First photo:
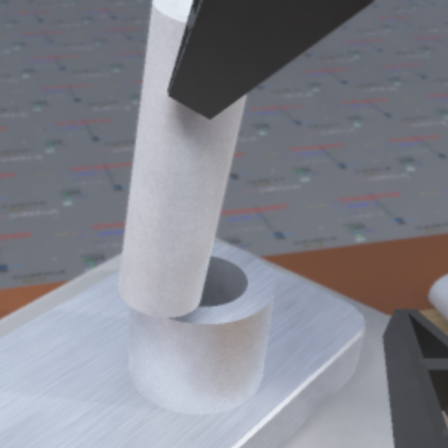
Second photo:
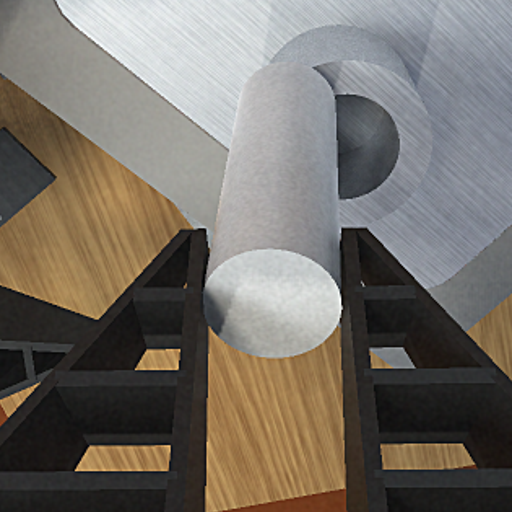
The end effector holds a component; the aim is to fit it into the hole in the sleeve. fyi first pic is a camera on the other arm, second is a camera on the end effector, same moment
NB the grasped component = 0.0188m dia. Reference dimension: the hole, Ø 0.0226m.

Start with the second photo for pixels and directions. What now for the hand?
Tilt the component's rear end 4 degrees to the right and 6 degrees nearer to the camera, pivoting on its tip. Shift the component 1.0 cm to the right and 1.2 cm further from the camera. Then slide it straight in.
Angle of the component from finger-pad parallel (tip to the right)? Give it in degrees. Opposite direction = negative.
+3
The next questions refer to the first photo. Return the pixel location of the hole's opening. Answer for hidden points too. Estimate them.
(201, 279)
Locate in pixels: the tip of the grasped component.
(160, 290)
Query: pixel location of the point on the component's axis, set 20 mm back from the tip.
(173, 214)
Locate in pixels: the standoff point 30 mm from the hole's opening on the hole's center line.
(208, 163)
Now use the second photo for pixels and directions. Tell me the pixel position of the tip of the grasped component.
(286, 108)
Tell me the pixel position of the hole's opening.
(344, 148)
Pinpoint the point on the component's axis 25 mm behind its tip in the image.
(281, 174)
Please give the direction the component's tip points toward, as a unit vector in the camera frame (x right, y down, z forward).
[0.05, -0.61, 0.79]
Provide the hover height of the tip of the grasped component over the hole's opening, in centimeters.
0.5
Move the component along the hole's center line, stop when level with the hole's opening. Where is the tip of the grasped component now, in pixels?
(286, 100)
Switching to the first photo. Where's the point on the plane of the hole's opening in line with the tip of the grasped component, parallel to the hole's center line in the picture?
(159, 307)
